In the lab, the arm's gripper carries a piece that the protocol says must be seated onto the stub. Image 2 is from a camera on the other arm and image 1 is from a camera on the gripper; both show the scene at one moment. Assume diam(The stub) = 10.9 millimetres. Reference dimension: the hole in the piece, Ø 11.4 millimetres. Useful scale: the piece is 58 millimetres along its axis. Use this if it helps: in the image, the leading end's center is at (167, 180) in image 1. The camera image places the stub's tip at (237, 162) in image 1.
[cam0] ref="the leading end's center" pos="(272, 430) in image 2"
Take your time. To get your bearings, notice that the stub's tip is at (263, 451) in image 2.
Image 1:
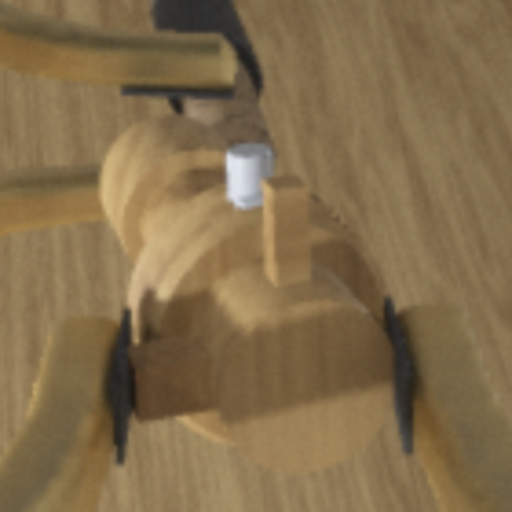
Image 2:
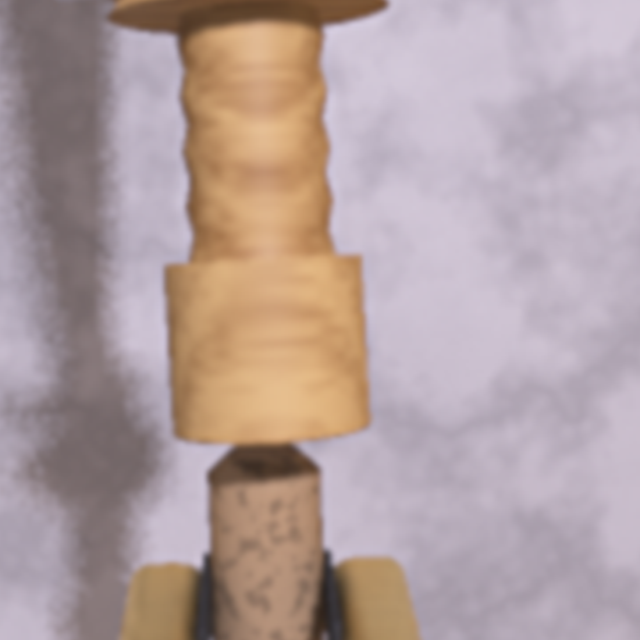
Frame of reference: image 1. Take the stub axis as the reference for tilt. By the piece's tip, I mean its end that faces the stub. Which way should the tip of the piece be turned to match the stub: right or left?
Right
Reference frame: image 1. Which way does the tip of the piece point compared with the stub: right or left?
Left
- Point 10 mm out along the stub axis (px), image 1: (245, 189)
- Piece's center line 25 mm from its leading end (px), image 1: (217, 253)
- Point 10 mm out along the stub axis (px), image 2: (259, 349)
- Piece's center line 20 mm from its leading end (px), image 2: (259, 202)
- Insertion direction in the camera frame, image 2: [0.03, 0.98, 0.20]
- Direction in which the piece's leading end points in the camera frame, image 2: [0.05, 1.00, 0.03]
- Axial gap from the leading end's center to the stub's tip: 5 mm
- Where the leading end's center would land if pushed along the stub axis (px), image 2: (273, 484)
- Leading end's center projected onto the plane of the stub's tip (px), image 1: (165, 167)
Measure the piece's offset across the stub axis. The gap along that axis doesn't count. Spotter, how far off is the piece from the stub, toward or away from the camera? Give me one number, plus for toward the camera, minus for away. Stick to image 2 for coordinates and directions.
+9 mm
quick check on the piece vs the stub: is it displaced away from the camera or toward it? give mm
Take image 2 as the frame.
toward the camera, 9 mm
